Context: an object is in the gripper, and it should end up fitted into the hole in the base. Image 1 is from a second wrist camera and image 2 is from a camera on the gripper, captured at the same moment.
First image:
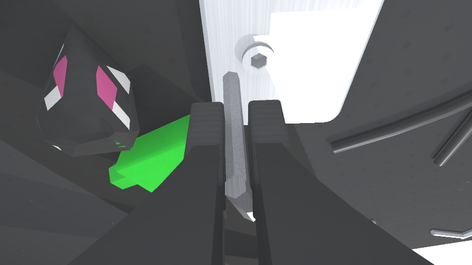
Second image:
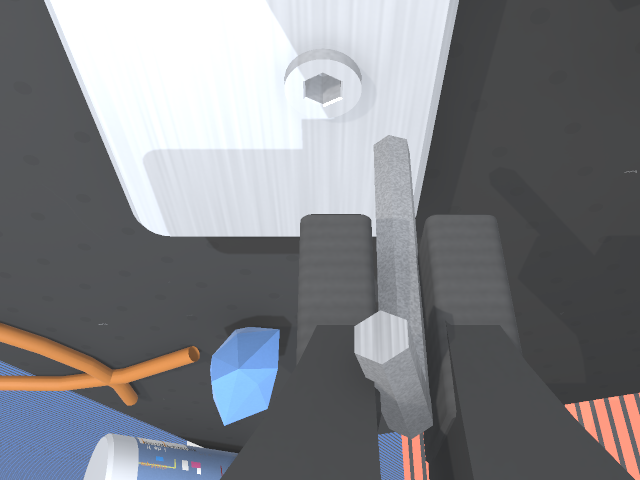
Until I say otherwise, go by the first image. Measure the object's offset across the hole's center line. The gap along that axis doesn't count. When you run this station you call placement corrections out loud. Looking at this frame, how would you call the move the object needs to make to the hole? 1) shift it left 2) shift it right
2

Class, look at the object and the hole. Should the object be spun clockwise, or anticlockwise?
clockwise

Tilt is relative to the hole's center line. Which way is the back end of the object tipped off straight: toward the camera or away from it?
The back end is tipped away from the camera.

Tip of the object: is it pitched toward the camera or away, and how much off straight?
Toward, 5°

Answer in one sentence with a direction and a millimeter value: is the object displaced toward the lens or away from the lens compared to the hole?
It is displaced 2.3 mm toward the lens.
